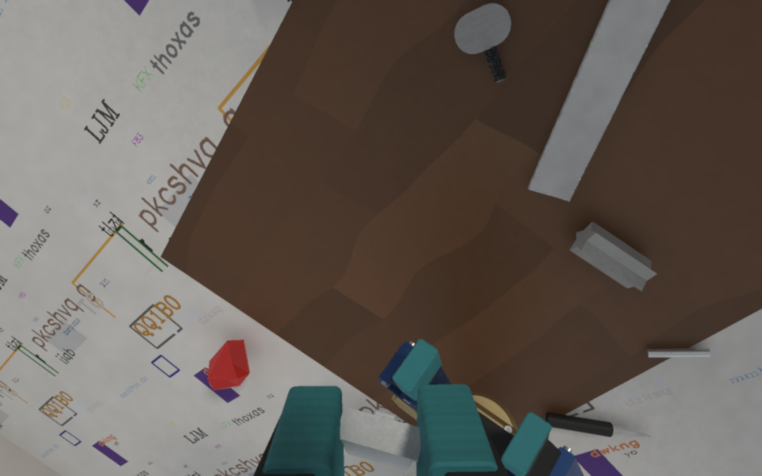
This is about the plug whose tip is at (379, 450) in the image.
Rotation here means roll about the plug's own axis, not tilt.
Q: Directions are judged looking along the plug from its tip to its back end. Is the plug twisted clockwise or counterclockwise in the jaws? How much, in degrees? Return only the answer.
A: Counterclockwise, 15 degrees
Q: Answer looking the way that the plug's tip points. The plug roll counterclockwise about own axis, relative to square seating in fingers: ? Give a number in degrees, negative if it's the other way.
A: -15
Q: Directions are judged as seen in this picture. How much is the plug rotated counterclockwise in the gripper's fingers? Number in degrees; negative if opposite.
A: -15
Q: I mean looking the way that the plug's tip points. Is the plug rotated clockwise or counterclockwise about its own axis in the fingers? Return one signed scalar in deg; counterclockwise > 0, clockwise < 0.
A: -15
